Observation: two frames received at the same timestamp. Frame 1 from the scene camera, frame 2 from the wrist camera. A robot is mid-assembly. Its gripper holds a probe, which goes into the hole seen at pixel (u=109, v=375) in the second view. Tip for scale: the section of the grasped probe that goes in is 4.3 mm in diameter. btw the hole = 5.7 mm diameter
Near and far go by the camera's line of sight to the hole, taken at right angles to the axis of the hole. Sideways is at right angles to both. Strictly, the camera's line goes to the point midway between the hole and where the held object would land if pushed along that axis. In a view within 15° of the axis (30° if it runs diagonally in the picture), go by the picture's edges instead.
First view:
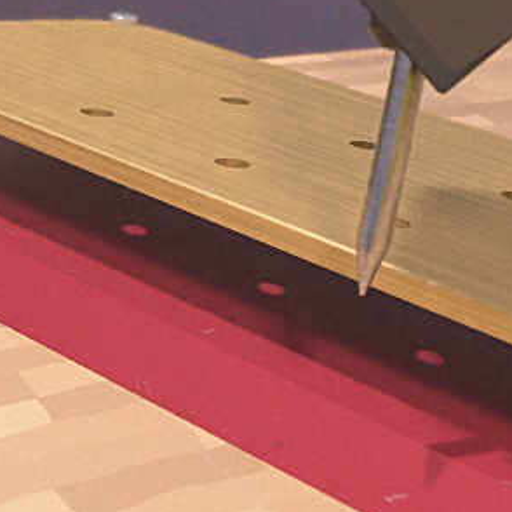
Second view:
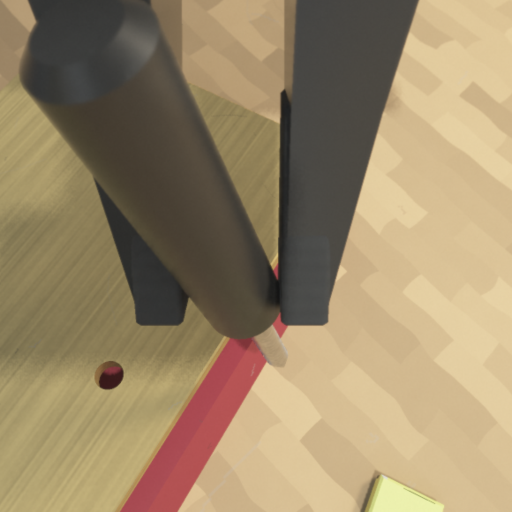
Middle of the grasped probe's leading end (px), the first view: (362, 295)
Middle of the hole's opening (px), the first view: (391, 222)
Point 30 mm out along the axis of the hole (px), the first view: (423, 17)
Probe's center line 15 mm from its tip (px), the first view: (387, 173)
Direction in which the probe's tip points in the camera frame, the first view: [-0.20, 0.98, -0.02]
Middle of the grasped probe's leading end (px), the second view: (283, 366)
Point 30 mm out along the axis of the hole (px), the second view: (65, 320)
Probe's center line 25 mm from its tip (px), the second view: (253, 318)
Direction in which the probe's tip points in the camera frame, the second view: [0.23, 0.48, 0.85]
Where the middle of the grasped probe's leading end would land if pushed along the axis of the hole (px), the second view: (283, 366)
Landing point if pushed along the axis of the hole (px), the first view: (361, 296)
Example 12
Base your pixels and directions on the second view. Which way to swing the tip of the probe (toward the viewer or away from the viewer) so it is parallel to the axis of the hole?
Away
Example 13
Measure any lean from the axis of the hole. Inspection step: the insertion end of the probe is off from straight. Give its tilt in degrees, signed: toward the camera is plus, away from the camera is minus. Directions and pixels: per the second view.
6°
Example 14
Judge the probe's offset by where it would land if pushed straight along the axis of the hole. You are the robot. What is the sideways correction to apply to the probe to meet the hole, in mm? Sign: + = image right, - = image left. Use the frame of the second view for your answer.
-32.5 mm
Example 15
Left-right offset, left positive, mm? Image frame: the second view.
-32.5 mm
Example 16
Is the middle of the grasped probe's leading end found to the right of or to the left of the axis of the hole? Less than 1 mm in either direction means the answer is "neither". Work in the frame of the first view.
Left
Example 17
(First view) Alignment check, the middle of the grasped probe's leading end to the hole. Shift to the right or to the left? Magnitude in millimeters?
Right, 2.4 mm
